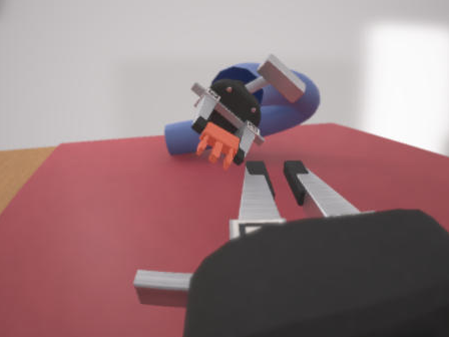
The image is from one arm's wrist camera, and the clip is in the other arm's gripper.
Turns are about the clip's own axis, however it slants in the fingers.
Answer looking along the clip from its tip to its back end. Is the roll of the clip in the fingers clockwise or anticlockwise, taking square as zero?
anticlockwise
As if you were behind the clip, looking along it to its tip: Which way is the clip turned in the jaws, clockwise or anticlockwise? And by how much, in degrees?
clockwise, 10°
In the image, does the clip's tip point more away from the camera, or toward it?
toward
